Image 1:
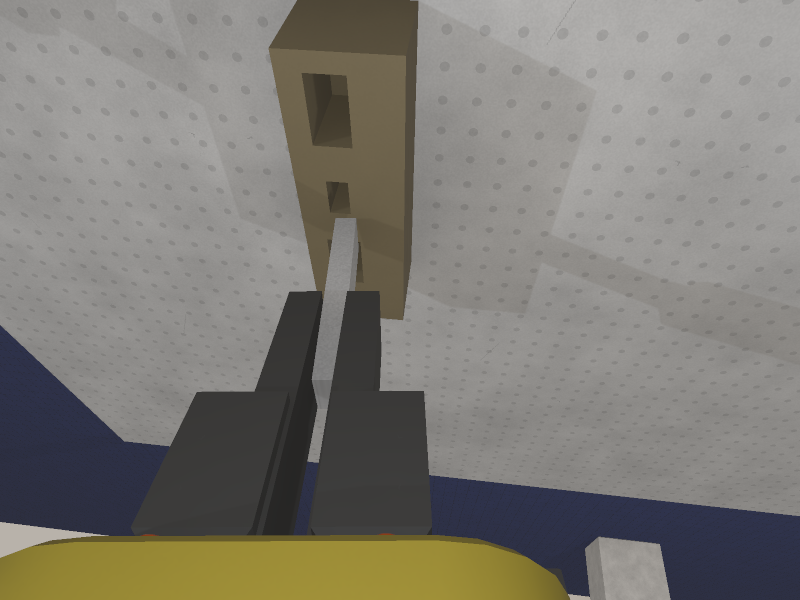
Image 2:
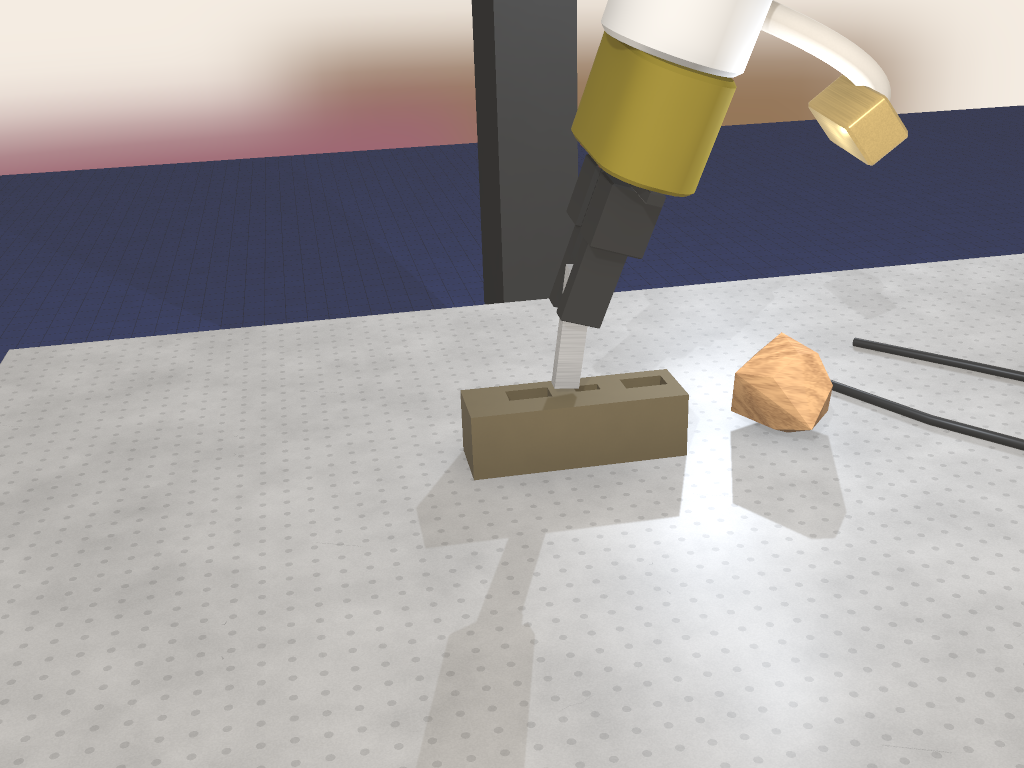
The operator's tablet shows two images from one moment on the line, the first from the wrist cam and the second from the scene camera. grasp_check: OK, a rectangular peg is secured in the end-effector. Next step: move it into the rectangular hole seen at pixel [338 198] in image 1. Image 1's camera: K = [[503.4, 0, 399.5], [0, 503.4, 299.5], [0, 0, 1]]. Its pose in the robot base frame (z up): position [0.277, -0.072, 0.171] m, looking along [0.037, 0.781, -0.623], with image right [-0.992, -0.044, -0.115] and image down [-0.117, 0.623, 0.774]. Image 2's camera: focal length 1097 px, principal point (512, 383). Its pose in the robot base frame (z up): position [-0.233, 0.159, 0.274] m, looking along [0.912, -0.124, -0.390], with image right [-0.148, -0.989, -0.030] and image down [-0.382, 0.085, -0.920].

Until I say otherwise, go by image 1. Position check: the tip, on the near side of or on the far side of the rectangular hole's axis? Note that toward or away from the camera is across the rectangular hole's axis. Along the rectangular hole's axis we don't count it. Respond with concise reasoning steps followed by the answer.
Image 1: tip at (347, 233), rectangular hole at (338, 198)
Image 2: tip at (565, 385), rectangular hole at (586, 387)
Let g be the gap along the axis, d the offset away from image 1's camera, and s the offset to the right in image 1
s ≈ 6.2 mm
In image 1 it looks 11.0 mm out along the axis: 0.67 g + 0.74 d - 0.02 s = 11.0
In image 2 it looks 1.4 mm out along the axis: 0.92 g + 0.01 d - 0.39 s = 1.4
Solving: g = 4.0 mm, d = 11.4 mm
So: Far side
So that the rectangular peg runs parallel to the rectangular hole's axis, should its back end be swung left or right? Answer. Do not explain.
Left
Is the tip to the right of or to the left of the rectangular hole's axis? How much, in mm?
6.2 mm right
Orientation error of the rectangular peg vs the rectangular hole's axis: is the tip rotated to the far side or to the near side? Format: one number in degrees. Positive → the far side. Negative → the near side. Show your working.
If it were straight, the rectangular peg would be seen about 45° from end-on
It's seen about 38° from end-on
Its back end leans 45 - 38 = 7° to the near side, so its tip points to the far side
So: 7
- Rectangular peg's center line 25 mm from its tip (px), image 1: (341, 280)
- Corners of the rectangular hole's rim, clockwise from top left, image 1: (325, 181), (347, 182), (350, 214), (330, 212)
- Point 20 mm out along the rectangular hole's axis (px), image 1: (326, 238)
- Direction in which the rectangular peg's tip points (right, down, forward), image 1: [0.00, -0.71, 0.70]
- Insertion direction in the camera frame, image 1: [0.11, -0.77, 0.62]
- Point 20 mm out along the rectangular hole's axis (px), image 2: (586, 353)
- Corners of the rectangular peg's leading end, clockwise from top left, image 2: (551, 382), (575, 381), (578, 388), (554, 388)
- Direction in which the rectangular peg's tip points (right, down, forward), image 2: [-0.09, 0.88, 0.47]
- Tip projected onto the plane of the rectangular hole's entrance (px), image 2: (565, 392)
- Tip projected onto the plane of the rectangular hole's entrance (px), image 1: (349, 225)
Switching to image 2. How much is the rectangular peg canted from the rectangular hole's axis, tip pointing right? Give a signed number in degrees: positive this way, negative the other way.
-7
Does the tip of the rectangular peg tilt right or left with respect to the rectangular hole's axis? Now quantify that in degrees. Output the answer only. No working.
7° left
